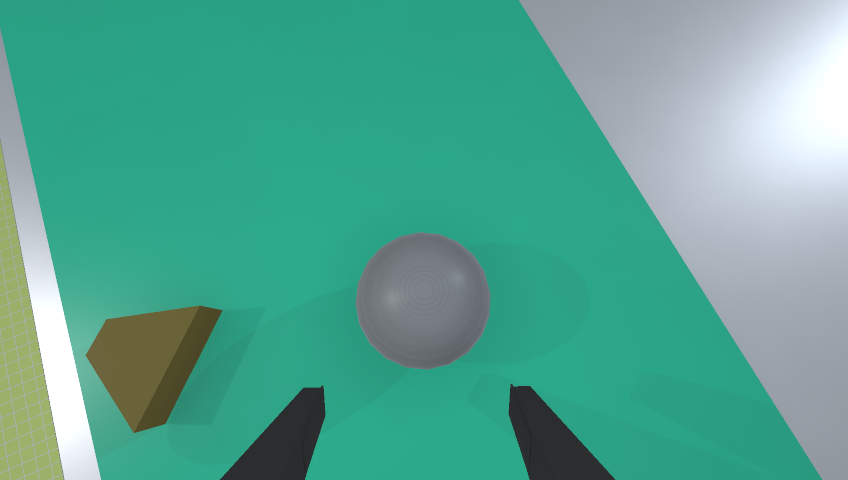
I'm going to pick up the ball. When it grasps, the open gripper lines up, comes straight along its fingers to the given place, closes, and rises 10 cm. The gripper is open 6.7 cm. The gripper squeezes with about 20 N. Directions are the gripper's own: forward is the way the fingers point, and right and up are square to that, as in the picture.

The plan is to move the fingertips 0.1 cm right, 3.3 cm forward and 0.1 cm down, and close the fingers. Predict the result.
It slips out as the fingers close.

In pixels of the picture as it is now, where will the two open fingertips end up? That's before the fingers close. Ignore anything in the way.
[342, 354] and [494, 354]

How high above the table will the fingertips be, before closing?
2.8 cm
